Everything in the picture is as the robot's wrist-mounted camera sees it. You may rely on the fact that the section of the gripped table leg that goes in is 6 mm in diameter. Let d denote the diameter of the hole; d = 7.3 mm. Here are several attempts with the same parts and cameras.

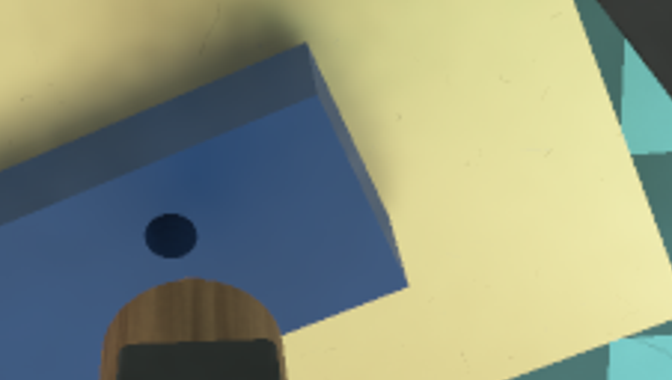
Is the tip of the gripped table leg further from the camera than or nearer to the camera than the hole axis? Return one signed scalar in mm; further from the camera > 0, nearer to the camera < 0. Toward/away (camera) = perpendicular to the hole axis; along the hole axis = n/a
2.2

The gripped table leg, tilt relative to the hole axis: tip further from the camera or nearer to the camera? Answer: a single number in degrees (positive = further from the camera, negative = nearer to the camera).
0

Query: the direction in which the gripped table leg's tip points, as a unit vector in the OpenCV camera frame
[-0.05, -0.35, 0.94]

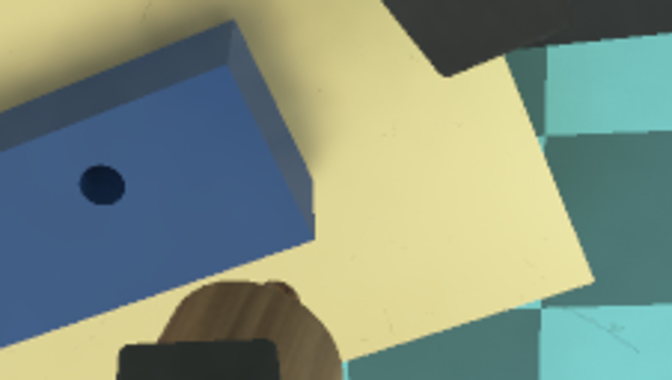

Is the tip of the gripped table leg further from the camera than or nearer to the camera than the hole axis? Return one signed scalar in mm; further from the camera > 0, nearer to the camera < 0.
-6.7

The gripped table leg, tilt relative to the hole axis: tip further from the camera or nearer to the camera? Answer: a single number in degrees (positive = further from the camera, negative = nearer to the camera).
-3

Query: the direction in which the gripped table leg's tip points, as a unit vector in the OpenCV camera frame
[0.30, -0.34, 0.89]

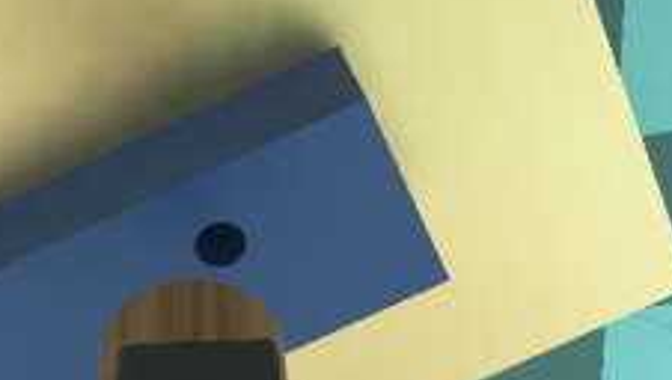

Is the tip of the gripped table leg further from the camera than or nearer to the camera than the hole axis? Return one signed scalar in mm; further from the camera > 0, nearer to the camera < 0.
0.3

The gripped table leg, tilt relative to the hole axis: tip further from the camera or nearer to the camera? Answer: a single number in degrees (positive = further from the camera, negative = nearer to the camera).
1

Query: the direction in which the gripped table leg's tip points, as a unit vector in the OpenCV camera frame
[-0.05, -0.35, 0.94]

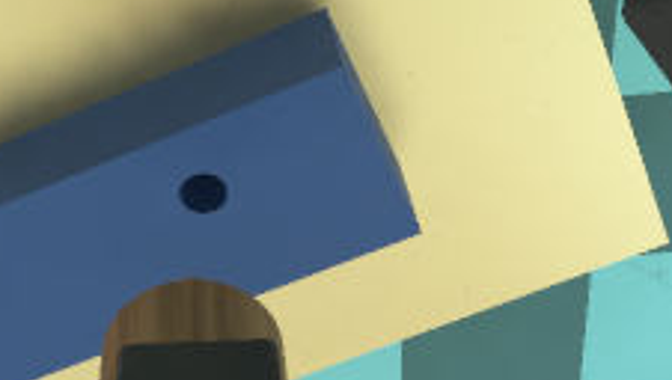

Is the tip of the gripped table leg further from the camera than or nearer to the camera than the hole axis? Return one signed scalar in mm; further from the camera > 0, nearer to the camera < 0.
0.1

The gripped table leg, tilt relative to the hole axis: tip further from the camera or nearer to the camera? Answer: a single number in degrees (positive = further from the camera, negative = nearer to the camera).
6

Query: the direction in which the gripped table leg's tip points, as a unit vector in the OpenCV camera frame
[-0.05, -0.35, 0.94]

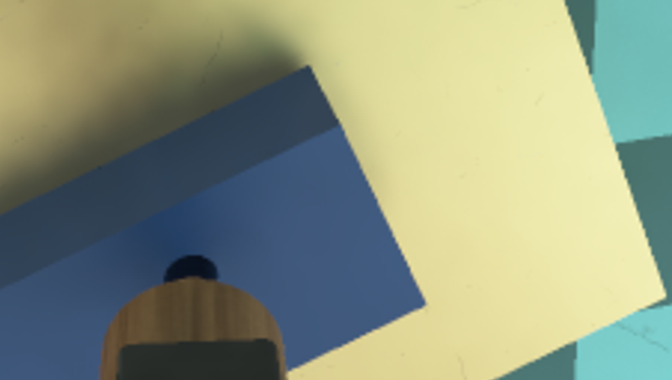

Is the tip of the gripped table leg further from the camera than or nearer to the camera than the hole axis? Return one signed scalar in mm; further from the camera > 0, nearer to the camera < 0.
-0.1

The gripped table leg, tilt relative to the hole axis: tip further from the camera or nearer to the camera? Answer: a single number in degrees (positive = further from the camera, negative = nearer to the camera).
2

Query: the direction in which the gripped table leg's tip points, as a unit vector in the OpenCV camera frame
[-0.05, -0.35, 0.94]

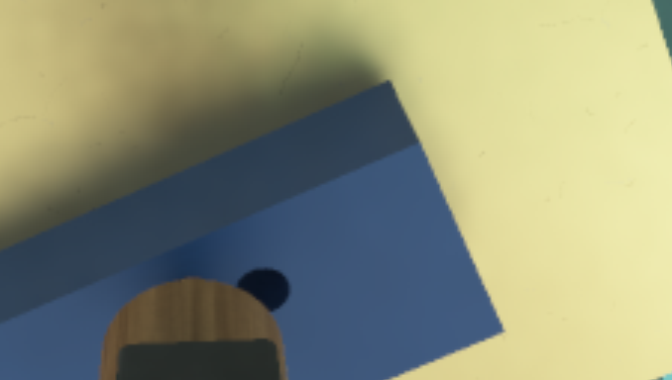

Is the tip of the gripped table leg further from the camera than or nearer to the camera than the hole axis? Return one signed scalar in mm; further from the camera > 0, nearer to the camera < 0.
-1.5

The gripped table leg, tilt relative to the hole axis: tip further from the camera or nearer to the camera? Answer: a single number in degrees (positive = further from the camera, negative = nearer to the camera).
1

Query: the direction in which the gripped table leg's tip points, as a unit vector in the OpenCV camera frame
[-0.05, -0.35, 0.94]

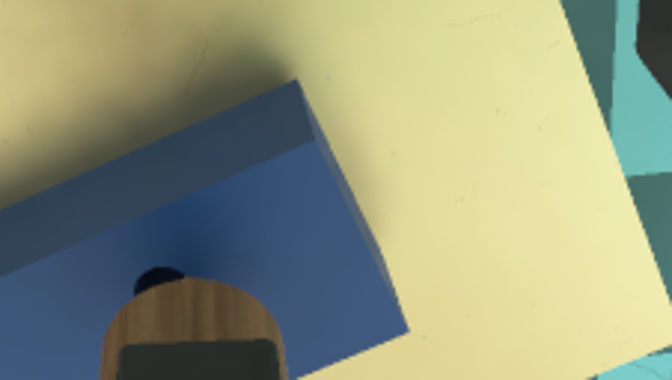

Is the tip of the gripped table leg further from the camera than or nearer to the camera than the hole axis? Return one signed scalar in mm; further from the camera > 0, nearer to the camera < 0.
-0.1

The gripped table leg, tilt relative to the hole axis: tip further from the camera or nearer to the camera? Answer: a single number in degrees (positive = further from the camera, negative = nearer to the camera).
0

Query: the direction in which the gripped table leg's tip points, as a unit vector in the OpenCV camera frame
[-0.05, -0.35, 0.94]
